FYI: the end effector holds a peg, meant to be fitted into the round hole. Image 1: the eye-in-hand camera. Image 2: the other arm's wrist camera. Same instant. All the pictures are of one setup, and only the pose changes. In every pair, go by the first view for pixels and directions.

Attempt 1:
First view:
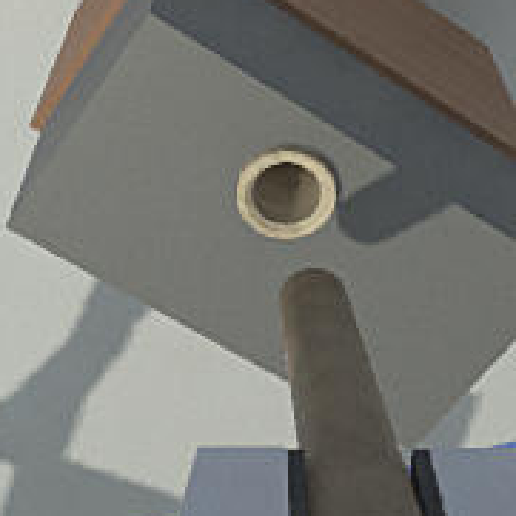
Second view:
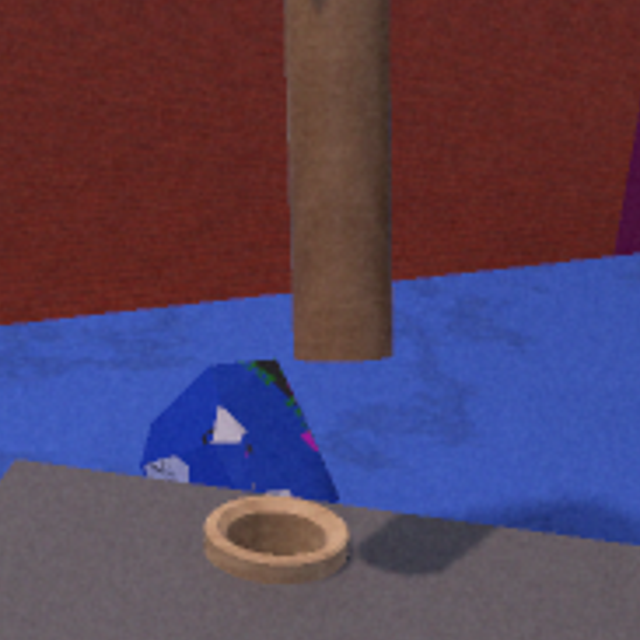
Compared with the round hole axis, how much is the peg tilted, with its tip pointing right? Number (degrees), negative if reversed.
-3
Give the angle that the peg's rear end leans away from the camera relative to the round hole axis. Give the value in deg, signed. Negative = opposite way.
-17
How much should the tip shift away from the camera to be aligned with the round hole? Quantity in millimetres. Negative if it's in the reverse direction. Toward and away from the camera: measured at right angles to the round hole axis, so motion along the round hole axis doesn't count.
-6
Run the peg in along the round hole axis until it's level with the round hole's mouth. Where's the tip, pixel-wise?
(307, 226)

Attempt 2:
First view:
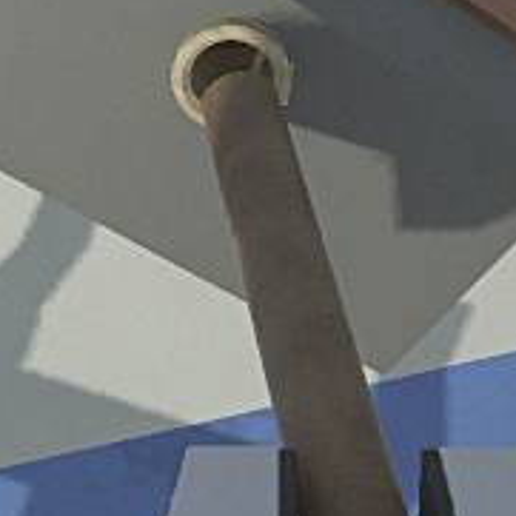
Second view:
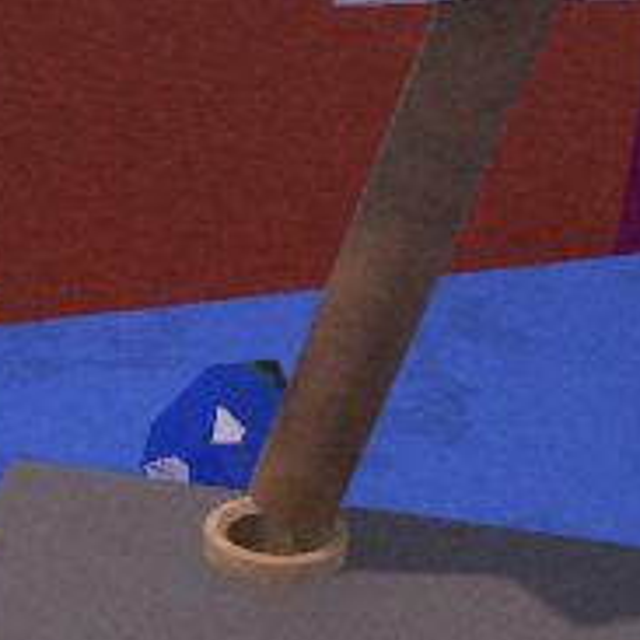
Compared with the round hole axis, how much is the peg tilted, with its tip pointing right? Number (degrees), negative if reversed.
-12
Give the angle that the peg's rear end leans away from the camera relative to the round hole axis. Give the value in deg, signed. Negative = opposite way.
12
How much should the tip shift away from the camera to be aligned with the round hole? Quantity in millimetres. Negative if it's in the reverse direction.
-1
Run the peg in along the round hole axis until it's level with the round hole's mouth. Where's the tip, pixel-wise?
(239, 88)

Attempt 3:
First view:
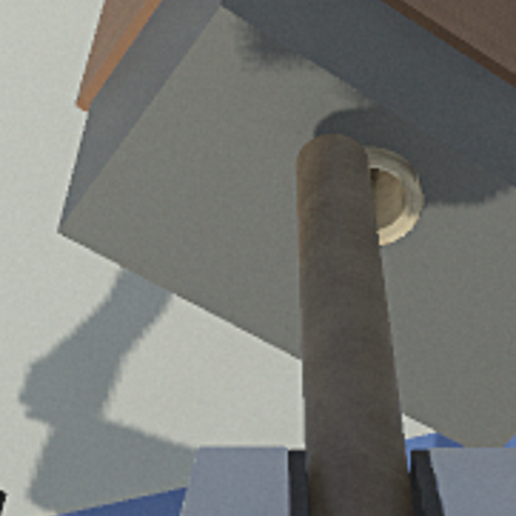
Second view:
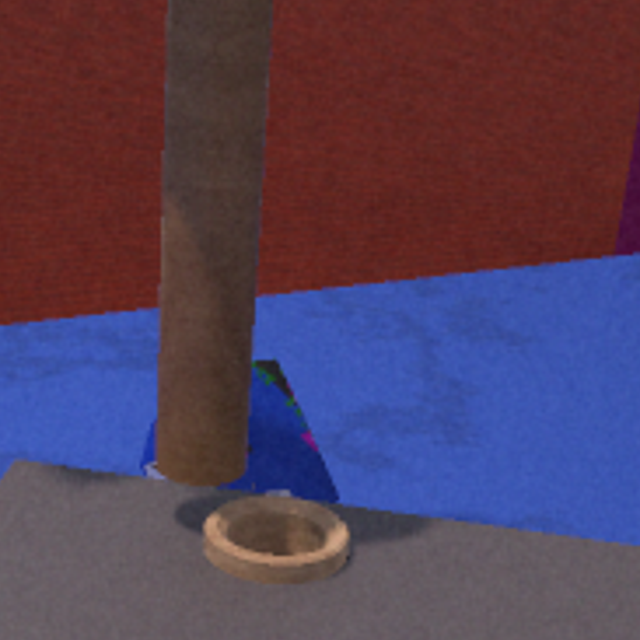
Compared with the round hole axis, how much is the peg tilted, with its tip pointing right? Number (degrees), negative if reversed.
0
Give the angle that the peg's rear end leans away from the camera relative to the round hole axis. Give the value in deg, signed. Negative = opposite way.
0
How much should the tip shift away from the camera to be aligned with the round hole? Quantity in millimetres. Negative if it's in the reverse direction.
11
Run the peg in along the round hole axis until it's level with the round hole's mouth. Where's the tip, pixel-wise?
(331, 150)

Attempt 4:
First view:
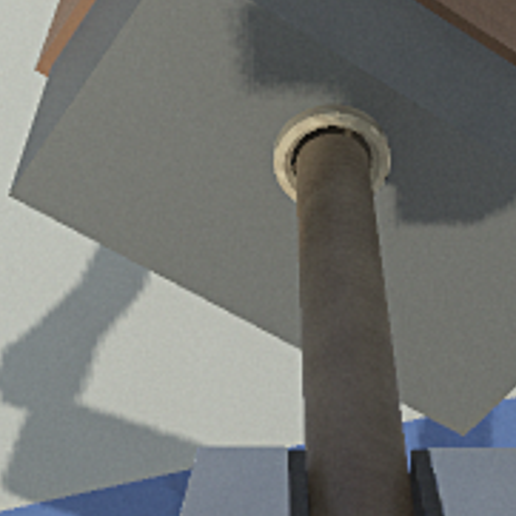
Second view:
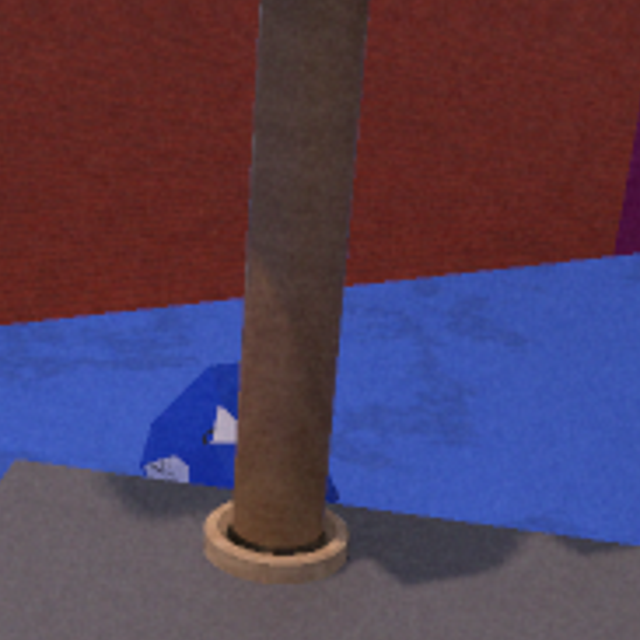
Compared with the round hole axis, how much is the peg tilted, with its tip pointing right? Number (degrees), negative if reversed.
0
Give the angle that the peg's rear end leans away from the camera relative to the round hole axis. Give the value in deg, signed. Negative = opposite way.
0
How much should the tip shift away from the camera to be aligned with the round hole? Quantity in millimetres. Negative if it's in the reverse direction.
0
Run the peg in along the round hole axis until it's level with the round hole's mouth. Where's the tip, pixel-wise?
(332, 164)

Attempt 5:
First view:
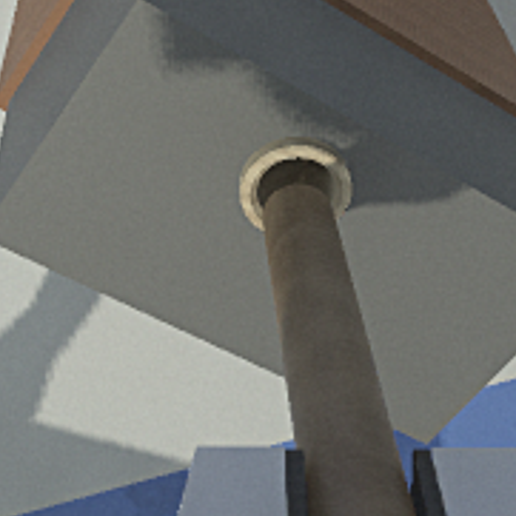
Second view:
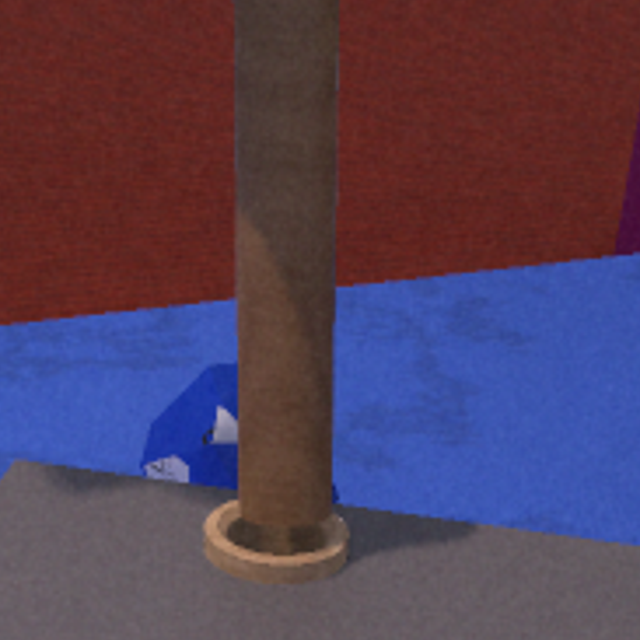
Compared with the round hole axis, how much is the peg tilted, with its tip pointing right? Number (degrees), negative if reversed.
-1
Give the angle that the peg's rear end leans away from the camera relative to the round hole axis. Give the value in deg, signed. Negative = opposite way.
-9
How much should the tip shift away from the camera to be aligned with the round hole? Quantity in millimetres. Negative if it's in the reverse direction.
-2
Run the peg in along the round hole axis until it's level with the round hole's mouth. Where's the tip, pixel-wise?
(296, 205)
